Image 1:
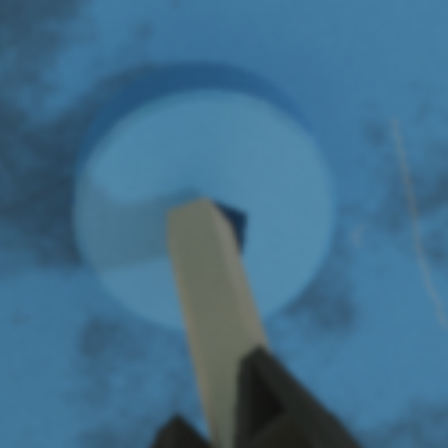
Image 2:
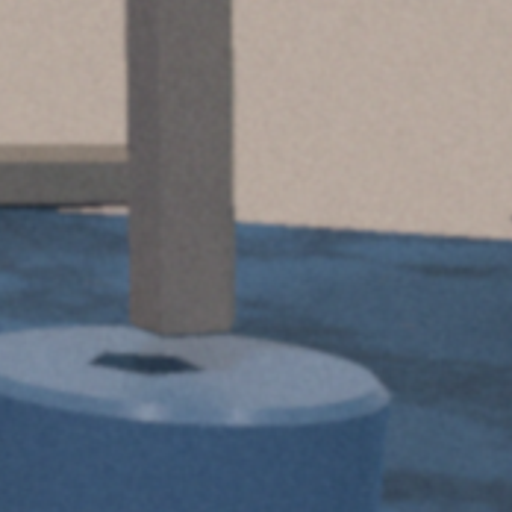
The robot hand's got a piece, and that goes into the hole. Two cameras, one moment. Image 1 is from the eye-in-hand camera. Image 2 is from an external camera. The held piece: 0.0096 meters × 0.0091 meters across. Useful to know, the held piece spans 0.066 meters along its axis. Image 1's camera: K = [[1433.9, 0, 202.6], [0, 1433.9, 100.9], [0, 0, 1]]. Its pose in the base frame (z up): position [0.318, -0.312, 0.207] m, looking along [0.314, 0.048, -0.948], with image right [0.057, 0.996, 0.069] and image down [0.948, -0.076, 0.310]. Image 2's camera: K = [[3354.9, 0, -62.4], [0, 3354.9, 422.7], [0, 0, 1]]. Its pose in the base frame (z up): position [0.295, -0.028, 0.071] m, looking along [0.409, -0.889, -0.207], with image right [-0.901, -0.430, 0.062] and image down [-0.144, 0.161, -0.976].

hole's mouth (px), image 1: (214, 232)
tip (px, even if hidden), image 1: (195, 225)
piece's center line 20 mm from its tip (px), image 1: (213, 295)
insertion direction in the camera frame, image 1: [-0.07, -0.31, 0.95]
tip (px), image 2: (186, 329)
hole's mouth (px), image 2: (144, 363)
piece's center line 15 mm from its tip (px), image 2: (184, 162)
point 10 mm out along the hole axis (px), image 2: (153, 252)
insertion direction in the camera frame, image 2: [-0.06, 0.98, 0.21]
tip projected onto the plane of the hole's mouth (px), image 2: (183, 362)
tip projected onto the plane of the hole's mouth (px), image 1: (194, 217)
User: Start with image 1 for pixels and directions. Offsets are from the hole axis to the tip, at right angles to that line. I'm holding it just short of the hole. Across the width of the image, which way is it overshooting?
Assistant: To the left.
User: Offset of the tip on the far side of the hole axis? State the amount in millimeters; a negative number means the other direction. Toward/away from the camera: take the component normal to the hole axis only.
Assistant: -3
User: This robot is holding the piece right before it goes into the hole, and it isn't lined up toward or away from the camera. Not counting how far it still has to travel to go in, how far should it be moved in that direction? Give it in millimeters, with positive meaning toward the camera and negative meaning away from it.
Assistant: -3 mm
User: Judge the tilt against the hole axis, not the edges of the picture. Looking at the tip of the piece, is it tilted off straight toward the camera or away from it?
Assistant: Toward
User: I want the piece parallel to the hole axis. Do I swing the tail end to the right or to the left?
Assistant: left
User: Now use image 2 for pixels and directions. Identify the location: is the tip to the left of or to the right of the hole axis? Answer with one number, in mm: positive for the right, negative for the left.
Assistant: 3
